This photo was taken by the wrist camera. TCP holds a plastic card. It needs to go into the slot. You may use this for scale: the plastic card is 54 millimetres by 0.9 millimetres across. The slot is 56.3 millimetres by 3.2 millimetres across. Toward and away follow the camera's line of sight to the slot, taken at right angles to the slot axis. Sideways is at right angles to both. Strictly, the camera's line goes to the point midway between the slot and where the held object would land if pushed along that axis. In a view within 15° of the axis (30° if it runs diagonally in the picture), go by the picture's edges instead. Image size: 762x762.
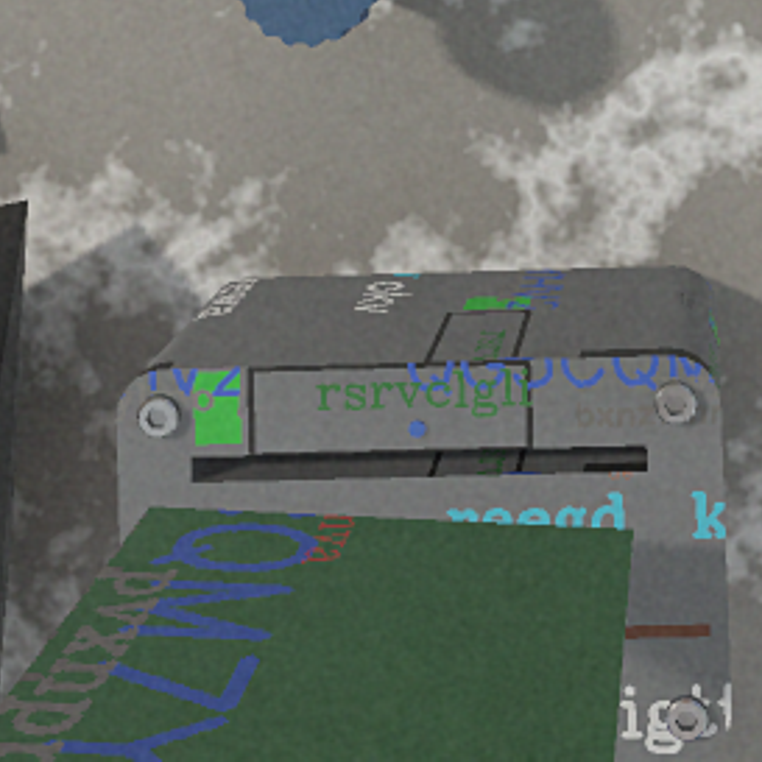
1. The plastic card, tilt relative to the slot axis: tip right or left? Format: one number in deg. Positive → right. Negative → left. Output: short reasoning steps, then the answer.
Tip at (390, 521)
30 mm back along its center line: (337, 650)
If it were straight, that would be at (337, 650)
The difference has a component of 0.0 px right
At about 10.59 px/mm, that's 0.0 / 10.59 = 0.0 mm
Its tail end leans asin(0.0 / 30) = 0° that way
So: 0
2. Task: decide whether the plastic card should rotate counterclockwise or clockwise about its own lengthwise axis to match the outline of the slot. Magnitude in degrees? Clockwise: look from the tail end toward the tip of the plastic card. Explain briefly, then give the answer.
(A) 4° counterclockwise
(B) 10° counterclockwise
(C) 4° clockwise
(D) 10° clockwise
Across its tip, its midline runs from (162, 510) to (620, 531)
Matched to the slot, that would run from (162, 526) to (620, 515)
So it's rolled about 4° clockwise
So: A
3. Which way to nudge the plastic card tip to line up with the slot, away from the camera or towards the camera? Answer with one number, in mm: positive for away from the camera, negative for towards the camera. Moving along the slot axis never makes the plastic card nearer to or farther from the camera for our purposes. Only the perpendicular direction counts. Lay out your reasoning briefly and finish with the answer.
Tip at (390, 521), slot at (418, 464)
Gap along the axis ≈ 21.0 mm
Pushed straight in, it lands at (419, 451)
Its miss has a component of 12.5 px towards the camera
Scale that way ≈ 8.18 px/mm
Offset = 12.5 / 8.18 = 1.5 mm
So: +1.5
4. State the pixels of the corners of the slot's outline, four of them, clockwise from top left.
(190, 457), (646, 445), (647, 471), (191, 483)
